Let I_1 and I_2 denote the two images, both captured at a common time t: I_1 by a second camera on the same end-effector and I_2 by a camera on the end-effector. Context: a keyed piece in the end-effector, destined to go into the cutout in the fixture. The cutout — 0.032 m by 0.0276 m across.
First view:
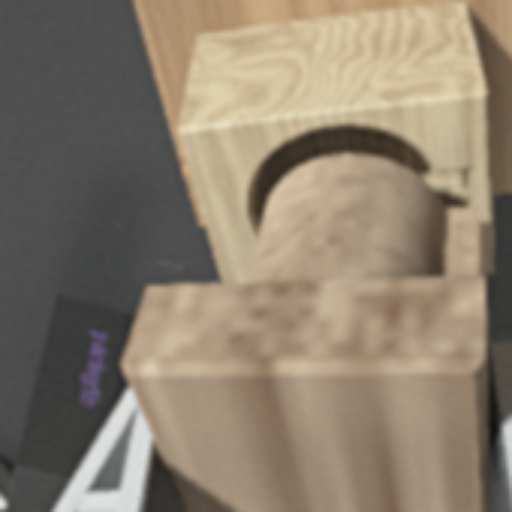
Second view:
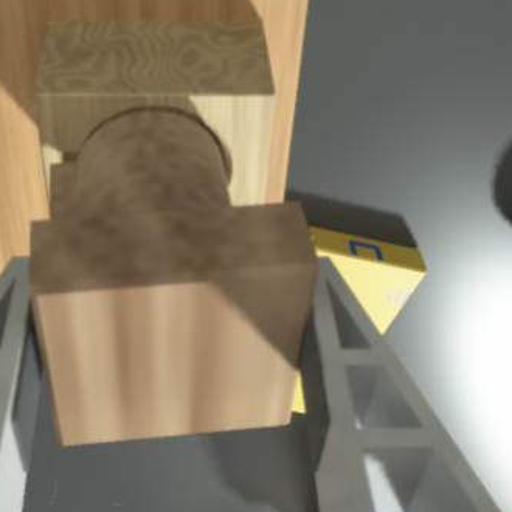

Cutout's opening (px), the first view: (346, 206)
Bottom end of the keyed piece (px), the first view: (356, 230)
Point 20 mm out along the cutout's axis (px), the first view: (349, 302)
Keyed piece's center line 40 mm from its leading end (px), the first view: (326, 446)
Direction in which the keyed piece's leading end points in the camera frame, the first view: [0.11, -0.71, 0.69]
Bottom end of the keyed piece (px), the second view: (148, 172)
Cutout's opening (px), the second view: (155, 170)
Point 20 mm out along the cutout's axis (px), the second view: (153, 242)
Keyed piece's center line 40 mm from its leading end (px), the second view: (172, 341)
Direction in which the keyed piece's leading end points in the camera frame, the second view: [-0.11, -0.69, 0.72]
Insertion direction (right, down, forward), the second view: [0.00, -0.67, 0.74]
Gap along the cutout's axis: 3.1 mm
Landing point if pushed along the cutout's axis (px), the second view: (149, 161)
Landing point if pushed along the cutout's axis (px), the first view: (356, 216)

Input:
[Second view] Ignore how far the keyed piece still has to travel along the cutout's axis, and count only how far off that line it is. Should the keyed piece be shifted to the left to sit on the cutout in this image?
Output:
No

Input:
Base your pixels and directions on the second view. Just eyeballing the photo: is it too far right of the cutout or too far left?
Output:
It's too far left.

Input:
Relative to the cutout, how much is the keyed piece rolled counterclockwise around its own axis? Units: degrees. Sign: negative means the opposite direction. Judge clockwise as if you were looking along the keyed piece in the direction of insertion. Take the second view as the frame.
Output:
0

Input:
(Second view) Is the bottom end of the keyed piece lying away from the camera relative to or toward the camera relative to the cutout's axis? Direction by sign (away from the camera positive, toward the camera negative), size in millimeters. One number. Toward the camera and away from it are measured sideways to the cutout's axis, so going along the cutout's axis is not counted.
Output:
-2.1

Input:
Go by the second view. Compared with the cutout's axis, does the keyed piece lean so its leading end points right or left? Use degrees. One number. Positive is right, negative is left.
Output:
-6

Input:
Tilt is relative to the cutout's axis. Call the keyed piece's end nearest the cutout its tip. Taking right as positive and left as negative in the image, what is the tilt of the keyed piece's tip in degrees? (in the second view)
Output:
-6°

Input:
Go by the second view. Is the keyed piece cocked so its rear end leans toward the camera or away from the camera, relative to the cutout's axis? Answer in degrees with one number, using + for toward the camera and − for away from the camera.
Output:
-2

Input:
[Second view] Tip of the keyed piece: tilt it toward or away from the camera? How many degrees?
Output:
Away, 2°

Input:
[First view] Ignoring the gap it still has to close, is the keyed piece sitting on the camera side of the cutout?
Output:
No

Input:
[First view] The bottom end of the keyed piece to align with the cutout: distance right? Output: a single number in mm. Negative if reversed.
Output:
-1.4

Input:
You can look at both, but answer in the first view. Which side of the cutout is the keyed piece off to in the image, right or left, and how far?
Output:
Right, 1.4 mm
